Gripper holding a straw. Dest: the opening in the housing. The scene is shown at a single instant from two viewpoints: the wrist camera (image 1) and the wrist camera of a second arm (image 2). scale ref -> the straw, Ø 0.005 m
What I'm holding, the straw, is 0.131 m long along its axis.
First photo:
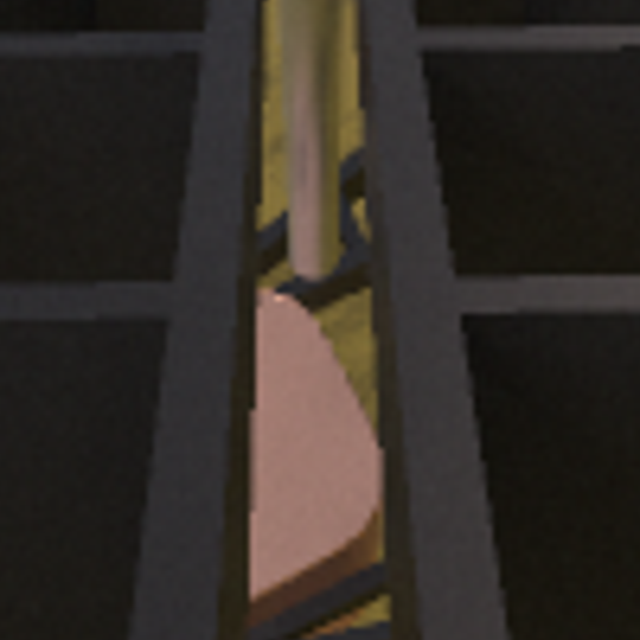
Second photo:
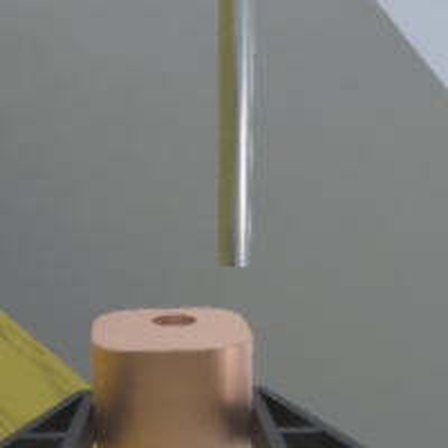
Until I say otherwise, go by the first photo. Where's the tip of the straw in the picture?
[313, 254]
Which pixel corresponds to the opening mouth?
[187, 457]
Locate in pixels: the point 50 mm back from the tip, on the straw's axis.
[311, 52]
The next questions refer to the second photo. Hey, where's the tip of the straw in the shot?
[234, 263]
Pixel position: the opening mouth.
[174, 320]
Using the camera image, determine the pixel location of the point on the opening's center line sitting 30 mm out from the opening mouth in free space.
[171, 152]
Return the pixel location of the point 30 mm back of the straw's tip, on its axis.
[236, 55]
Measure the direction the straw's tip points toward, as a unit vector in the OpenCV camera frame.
[0.01, 0.95, 0.30]
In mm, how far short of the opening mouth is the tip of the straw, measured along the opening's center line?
13.8 mm
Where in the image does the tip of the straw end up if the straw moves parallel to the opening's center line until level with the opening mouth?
[233, 348]
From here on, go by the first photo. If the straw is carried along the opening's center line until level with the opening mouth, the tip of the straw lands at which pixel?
[314, 297]
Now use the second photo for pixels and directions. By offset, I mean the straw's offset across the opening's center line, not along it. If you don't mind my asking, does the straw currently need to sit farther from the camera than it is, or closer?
farther
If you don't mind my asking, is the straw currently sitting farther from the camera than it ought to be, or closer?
closer
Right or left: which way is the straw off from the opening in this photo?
It's off to the right.
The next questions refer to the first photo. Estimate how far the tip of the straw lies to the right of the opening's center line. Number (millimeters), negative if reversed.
14.8
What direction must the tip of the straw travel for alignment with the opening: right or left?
Left
